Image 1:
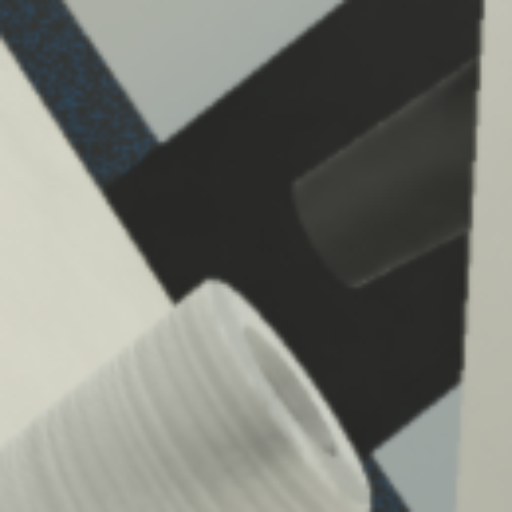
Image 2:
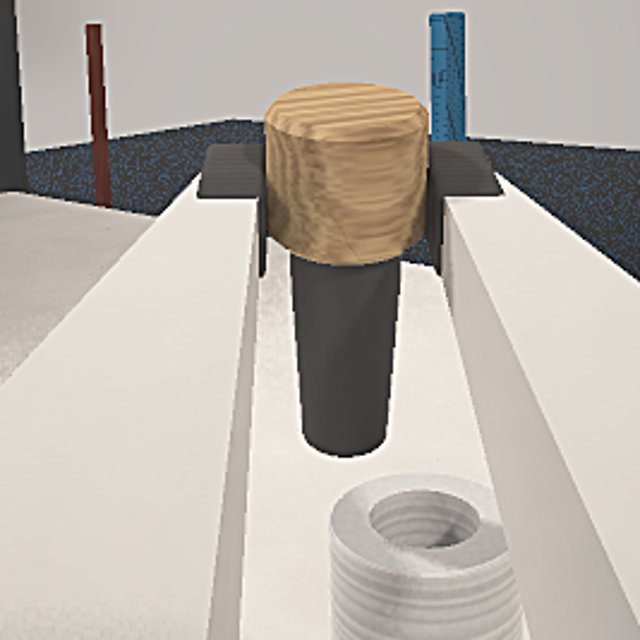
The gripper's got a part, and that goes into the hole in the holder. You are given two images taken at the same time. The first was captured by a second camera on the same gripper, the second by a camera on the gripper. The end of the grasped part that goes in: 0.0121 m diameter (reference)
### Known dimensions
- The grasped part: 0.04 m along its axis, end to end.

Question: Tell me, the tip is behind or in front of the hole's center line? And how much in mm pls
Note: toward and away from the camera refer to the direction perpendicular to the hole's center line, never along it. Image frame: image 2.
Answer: Behind, 0.2 mm
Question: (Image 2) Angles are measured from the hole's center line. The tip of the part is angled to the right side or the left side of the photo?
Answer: It is angled to the left side.
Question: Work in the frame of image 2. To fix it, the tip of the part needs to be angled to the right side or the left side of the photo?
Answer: It needs to be angled to the right side.
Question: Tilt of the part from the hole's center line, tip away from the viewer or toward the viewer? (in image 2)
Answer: Away
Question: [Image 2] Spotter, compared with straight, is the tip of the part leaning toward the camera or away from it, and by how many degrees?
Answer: Away from the camera, 12°
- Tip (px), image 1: (325, 234)
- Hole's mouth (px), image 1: (290, 389)
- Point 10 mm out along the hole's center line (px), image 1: (383, 316)
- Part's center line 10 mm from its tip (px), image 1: (426, 174)
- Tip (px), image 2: (344, 430)
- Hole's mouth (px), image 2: (424, 517)
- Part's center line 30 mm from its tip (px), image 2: (346, 192)
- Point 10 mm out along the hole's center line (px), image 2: (422, 436)
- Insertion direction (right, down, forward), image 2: [0.03, 0.99, 0.12]
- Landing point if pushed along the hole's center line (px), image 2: (347, 516)
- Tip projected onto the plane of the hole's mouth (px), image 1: (225, 312)
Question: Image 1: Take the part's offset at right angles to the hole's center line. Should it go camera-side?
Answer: No.
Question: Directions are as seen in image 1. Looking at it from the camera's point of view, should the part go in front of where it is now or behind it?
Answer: behind
